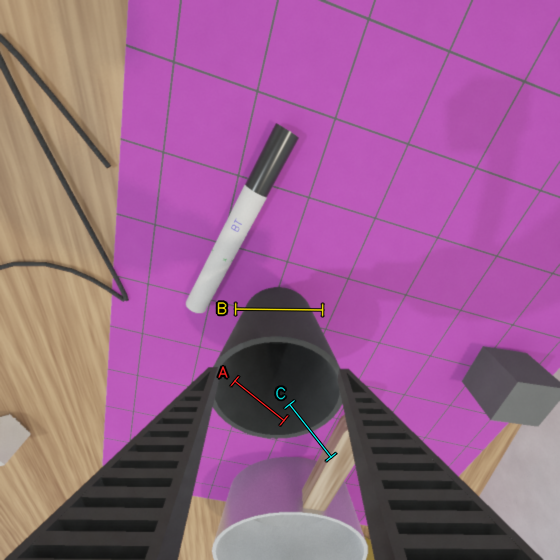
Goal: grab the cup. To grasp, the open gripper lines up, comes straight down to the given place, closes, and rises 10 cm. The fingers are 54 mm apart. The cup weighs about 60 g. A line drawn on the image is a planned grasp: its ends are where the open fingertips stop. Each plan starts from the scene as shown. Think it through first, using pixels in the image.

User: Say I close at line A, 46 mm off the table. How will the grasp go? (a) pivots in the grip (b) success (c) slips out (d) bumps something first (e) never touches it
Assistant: Open fingertips: [234, 381] and [283, 420]
Way in: a finger hits the cup at [221, 417].
Answer: d

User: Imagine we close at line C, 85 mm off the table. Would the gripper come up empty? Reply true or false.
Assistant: Open fingertips: [289, 404] and [331, 457]
Way in: clear.
Between the pads: nothing. They close 5 mm short of it.
Answer: true
